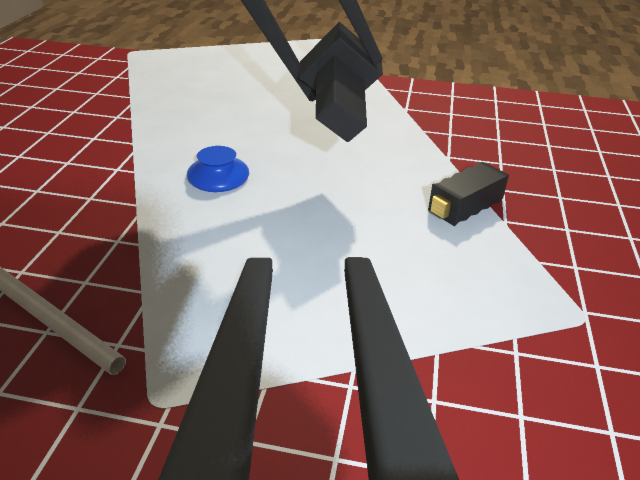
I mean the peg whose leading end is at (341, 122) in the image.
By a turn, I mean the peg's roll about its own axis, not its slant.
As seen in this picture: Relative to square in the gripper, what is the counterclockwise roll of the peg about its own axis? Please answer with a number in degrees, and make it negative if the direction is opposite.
14
